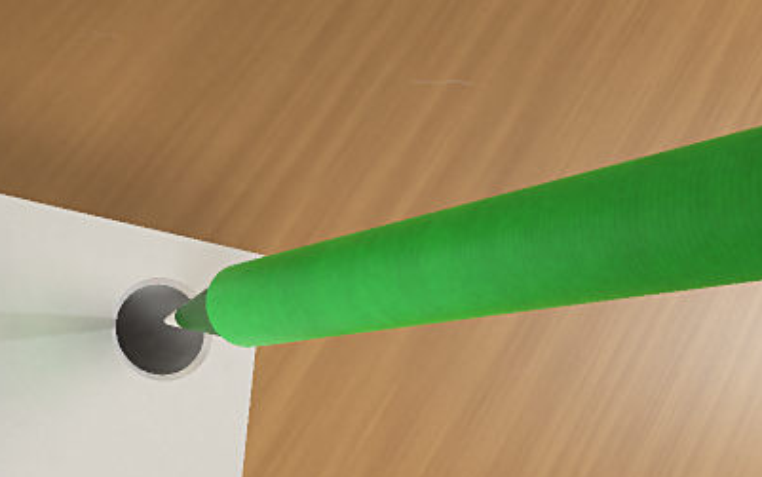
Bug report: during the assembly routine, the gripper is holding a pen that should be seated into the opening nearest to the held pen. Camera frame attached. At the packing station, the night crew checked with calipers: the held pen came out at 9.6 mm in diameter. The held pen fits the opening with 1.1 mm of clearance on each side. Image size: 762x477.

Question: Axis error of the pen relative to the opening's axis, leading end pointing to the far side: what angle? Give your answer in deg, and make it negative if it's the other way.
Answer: 0.1

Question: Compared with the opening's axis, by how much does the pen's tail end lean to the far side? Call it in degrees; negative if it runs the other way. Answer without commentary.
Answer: -0.1

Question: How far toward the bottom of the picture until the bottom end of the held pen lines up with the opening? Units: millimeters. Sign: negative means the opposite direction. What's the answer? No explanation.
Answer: 1.0

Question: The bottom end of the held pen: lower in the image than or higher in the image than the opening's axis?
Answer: higher

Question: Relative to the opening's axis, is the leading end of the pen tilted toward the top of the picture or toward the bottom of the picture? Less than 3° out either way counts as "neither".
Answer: neither
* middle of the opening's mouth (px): [163, 329]
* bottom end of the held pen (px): [168, 320]
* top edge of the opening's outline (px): [154, 284]
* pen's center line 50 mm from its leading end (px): [379, 279]
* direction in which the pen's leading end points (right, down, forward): [-0.66, 0.01, 0.75]
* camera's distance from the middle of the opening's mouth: 15.0 cm
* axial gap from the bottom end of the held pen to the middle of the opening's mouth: 1.6 mm
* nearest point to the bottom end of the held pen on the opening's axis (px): [168, 328]
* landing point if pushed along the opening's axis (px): [163, 321]
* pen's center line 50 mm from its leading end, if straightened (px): [380, 283]
